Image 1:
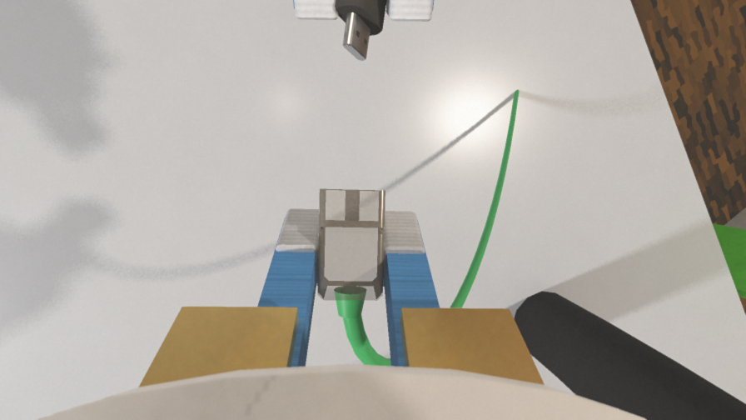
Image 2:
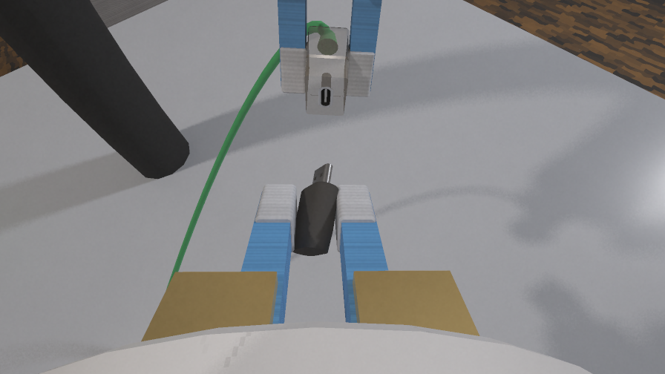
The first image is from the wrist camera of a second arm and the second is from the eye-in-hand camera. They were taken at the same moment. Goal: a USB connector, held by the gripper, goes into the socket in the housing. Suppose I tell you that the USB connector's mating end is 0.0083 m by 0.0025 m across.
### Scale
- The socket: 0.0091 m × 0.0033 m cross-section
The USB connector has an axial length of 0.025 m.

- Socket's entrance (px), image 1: (352, 190)
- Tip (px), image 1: (354, 53)
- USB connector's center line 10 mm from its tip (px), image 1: (361, 8)
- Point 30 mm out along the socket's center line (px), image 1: (355, 62)
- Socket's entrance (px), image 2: (325, 97)
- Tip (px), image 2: (323, 168)
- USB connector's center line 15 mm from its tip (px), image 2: (315, 216)
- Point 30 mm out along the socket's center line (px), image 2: (322, 174)
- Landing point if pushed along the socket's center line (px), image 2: (326, 88)
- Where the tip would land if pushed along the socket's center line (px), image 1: (351, 189)
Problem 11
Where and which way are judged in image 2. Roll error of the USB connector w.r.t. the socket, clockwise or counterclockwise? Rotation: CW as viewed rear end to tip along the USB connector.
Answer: Clockwise
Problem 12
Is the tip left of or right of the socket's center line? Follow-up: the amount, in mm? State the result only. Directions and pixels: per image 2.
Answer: 0 mm
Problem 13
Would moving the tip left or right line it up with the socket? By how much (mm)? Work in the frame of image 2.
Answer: 0 mm
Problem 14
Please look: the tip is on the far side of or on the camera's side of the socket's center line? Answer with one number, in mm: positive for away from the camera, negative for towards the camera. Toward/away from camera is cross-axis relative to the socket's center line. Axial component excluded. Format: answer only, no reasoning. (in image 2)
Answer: -5
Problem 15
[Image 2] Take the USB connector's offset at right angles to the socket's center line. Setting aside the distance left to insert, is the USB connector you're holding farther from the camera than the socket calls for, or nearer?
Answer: Nearer
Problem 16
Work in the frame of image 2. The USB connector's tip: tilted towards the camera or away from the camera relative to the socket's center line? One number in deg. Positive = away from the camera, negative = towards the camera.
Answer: -1
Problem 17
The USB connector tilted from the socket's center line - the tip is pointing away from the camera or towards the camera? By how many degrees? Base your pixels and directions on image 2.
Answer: 1 deg towards
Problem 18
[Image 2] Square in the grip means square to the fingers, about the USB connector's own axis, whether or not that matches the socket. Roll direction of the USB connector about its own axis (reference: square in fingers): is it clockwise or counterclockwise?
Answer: Clockwise
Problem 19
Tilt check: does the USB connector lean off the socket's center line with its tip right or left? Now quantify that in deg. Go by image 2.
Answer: 7 deg right
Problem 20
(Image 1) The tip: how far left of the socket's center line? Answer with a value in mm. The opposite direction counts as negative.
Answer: 0
